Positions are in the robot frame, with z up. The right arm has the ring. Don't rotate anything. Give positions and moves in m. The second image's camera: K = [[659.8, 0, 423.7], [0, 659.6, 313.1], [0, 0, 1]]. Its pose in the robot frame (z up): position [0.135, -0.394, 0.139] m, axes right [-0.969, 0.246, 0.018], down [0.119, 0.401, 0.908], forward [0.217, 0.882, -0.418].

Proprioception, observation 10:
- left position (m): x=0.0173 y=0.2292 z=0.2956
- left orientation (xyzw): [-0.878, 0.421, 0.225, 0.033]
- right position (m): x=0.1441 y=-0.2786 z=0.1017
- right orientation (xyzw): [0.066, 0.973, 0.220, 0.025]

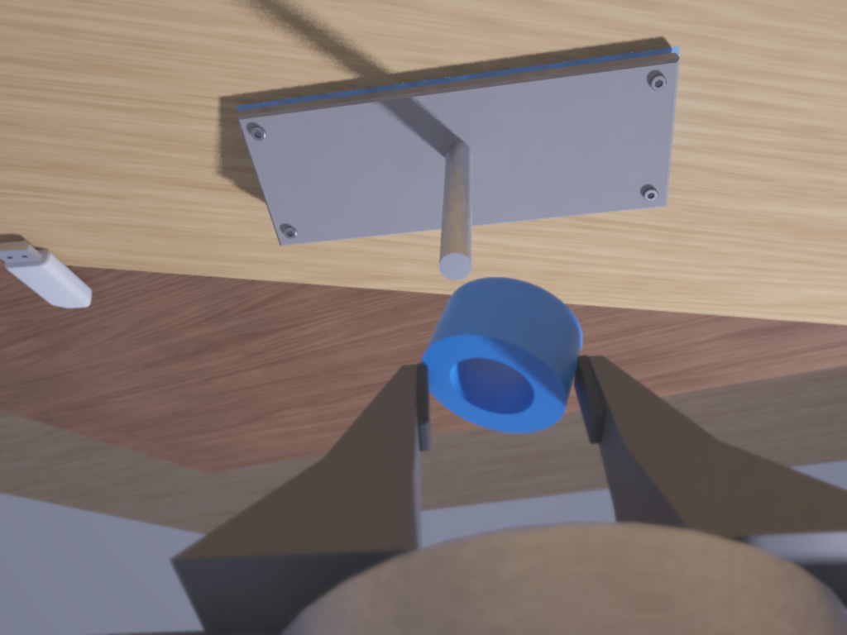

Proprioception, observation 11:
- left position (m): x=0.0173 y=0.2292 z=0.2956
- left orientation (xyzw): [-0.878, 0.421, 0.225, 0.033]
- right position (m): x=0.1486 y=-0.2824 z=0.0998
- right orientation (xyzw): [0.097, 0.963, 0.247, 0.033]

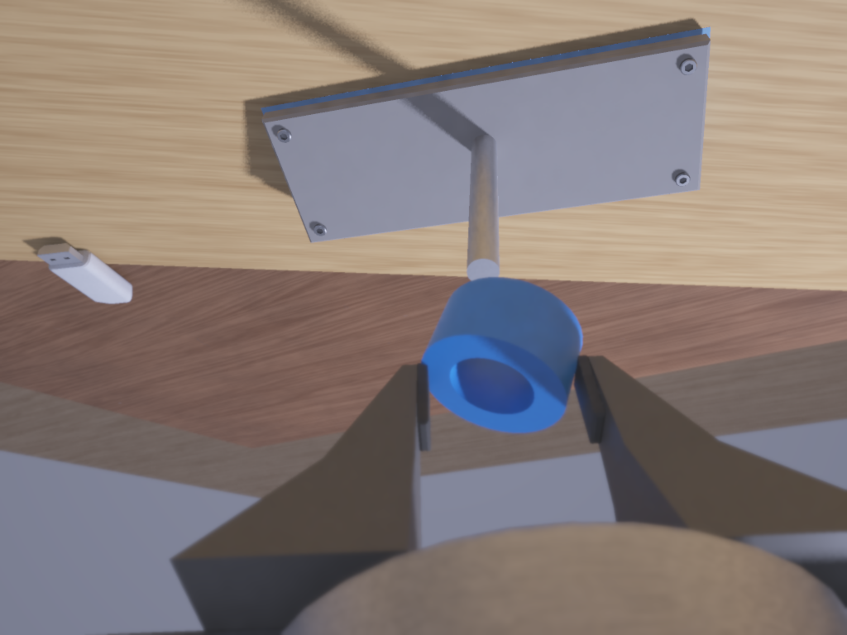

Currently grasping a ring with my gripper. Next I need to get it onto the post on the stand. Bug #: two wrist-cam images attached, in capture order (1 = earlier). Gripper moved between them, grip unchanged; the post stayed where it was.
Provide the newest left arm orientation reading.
[-0.878, 0.421, 0.225, 0.033]
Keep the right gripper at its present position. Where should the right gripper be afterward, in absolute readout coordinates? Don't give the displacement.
x=0.1486 y=-0.2824 z=0.0998
